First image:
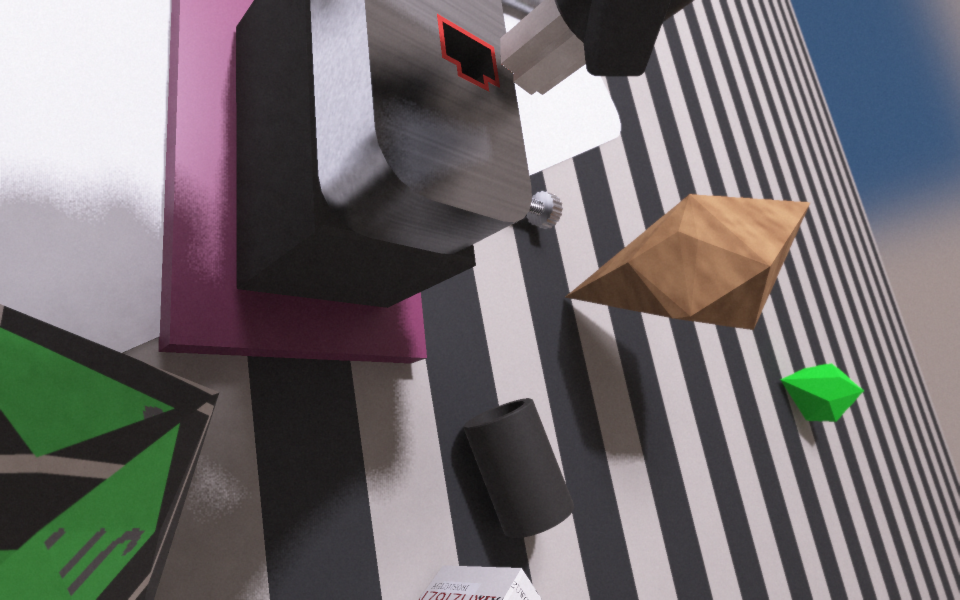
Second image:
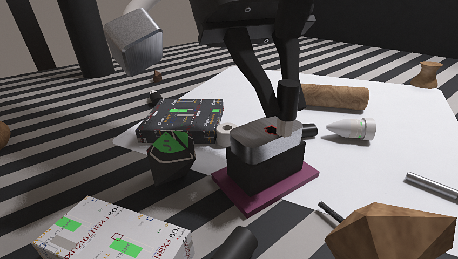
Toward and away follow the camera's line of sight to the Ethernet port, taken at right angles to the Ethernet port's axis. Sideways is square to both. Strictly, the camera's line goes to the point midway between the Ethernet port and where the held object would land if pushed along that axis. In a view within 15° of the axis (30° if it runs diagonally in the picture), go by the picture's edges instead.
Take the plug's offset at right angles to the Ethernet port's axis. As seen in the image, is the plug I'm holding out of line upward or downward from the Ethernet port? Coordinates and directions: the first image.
downward

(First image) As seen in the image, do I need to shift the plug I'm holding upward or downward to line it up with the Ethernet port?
upward

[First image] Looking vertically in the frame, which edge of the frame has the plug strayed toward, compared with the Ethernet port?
The bottom edge

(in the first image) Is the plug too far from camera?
Yes

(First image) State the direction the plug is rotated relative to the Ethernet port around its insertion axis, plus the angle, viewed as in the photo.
clockwise, 11°

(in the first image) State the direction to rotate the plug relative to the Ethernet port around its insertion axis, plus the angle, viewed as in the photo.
counterclockwise, 11°
